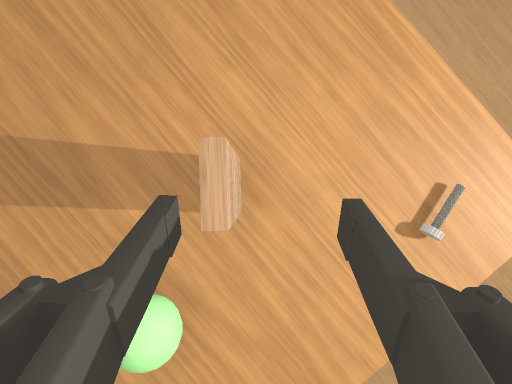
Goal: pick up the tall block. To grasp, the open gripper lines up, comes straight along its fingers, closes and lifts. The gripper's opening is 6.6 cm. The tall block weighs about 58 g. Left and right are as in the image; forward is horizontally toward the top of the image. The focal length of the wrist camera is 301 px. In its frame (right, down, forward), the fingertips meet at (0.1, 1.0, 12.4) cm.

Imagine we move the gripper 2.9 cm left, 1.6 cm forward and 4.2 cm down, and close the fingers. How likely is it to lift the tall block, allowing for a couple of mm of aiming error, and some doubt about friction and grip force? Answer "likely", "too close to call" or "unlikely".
likely

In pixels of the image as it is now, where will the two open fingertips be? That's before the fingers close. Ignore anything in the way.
(147, 180) and (267, 182)
